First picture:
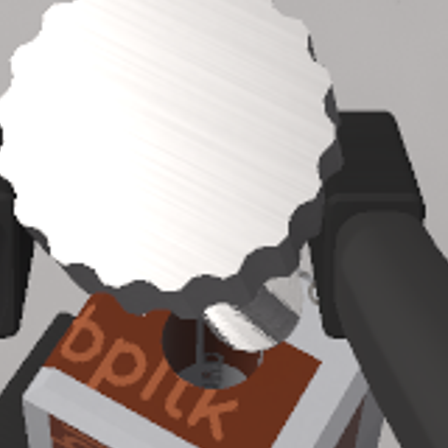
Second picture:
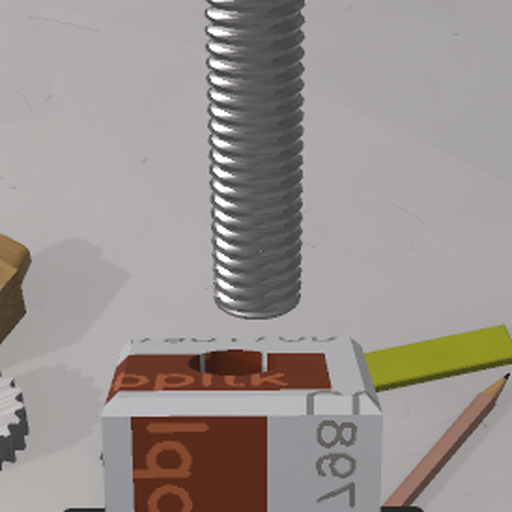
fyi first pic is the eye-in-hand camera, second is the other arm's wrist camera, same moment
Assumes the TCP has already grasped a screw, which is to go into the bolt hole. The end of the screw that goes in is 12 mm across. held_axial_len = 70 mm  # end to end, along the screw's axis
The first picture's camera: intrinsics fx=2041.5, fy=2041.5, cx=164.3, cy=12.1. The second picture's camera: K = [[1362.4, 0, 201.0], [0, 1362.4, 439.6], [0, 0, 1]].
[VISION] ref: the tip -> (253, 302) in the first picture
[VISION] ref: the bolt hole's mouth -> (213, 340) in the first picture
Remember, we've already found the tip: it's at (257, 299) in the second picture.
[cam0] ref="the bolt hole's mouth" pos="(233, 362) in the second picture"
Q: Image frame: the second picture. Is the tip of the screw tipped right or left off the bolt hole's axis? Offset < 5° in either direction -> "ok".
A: ok

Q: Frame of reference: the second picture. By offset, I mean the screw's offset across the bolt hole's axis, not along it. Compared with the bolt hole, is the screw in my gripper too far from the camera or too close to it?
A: It's too far from the camera.

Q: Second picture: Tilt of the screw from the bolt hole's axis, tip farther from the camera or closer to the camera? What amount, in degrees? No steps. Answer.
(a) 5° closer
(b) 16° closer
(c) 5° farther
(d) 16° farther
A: d
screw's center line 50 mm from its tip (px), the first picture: (195, 186)
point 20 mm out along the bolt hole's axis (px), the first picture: (217, 263)
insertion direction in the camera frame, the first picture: [0.00, 0.56, 0.83]
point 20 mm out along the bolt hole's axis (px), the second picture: (232, 212)
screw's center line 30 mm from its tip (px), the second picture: (255, 82)
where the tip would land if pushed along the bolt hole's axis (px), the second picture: (257, 355)
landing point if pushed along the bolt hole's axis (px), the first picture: (251, 331)

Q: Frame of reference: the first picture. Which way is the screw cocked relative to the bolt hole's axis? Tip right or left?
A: right
